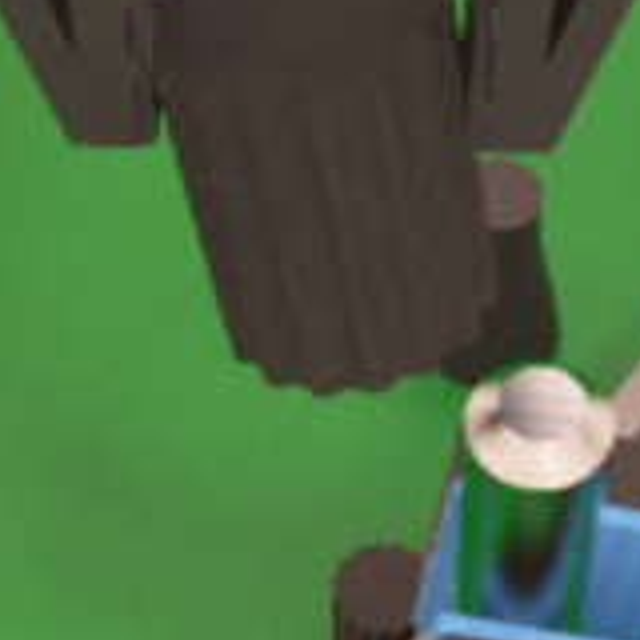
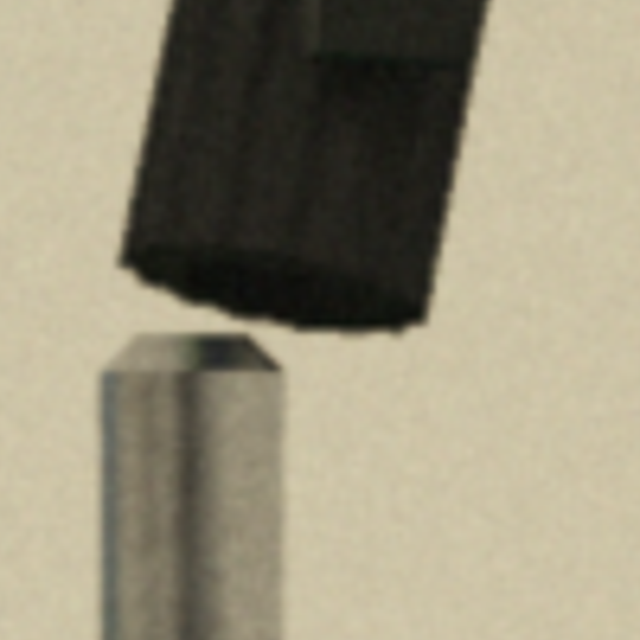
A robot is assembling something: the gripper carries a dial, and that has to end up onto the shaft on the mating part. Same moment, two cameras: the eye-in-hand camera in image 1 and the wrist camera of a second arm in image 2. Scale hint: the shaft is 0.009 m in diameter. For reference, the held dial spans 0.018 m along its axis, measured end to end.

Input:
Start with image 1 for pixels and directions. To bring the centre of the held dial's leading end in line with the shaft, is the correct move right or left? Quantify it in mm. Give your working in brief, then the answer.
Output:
Leading end at [359, 300], shaft at [541, 404]
Gap along the axis ≈ 2.4 mm
Pushed straight on, it lands at [360, 327]
Its miss has a component of 185.1 px left
Scale that way ≈ 16.79 px/mm
Offset = 185.1 / 16.79 = 11.0 mm
=> 11.0 mm right
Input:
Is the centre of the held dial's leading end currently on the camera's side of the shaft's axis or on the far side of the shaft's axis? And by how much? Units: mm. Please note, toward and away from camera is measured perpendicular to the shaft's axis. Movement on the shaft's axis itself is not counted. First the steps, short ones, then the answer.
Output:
Image 1: leading end at [359, 300], shaft at [541, 404]
Image 2: leading end at [271, 291], shaft at [191, 332]
Let g be the gap along the axis, d the offset away from image 1's camera, and s the offset to the right in image 1
s ≈ -11.0 mm
In image 1 it looks 4.6 mm out along the axis: 0.6 g + 0.8 d + 0.06 s = 4.6
In image 2 it looks 2.1 mm out along the axis: 1.0 g + 0.02 s = 2.1
Solving: g = 2.3 mm, d = 4.8 mm
=> 4.8 mm to the far side
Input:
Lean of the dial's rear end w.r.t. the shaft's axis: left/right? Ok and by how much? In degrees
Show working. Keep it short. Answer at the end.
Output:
Leading end at [359, 300]
10 mm back along its center line: [326, 150]
If it were straight, that would be at [358, 177]
The difference has a component of 33.5 px left
At about 18.33 px/mm, that's 33.5 / 18.33 = 1.8 mm
Its rear end leans asin(1.8 / 10) = 10° that way, so its leading end points right
=> 10° left
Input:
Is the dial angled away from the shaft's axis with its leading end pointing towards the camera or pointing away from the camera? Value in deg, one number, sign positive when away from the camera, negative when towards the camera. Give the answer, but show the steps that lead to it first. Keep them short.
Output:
If it were straight, the dial would be seen about 39° from end-on
It's seen about 52° from end-on
Its rear end leans 52 - 39 = 13° away from the camera, so its leading end points towards the camera
=> -13
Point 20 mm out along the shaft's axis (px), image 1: [570, 156]
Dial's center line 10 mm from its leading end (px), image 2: [308, 105]
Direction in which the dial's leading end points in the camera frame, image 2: [-0.19, 0.97, -0.11]
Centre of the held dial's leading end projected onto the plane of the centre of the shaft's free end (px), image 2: [271, 337]
